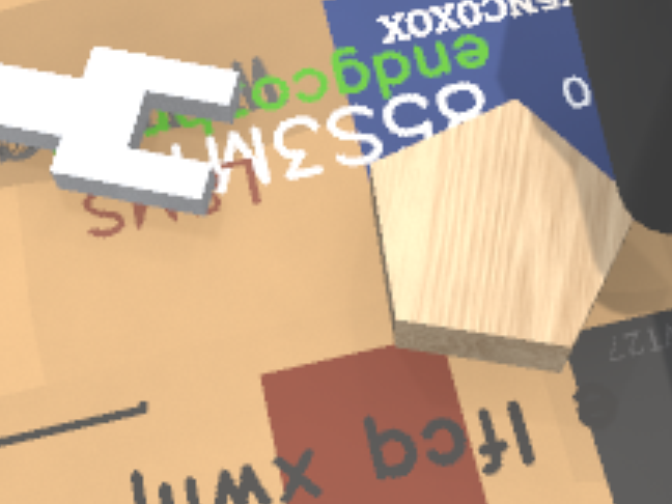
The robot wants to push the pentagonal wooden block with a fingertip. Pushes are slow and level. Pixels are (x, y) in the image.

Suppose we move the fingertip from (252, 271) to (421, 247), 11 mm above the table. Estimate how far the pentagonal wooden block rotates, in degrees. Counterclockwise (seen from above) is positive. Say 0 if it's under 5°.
0
